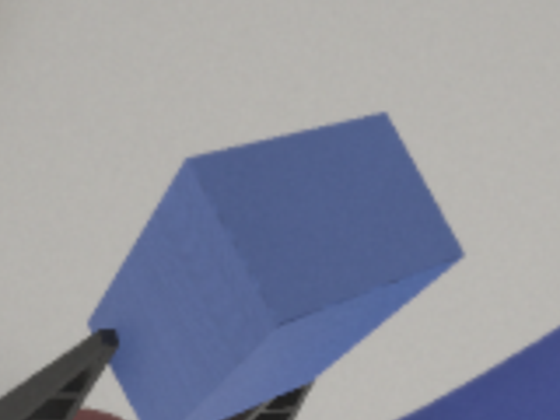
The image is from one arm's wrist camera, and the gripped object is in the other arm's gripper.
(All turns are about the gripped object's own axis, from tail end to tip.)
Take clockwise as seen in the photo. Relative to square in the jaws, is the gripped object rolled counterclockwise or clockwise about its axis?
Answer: counterclockwise
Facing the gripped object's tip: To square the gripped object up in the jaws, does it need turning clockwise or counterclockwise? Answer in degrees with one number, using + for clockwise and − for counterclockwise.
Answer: 19
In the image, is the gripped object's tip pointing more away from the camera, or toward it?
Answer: toward
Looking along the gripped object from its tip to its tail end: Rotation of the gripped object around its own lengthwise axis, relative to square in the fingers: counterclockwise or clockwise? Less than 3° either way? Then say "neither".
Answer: counterclockwise
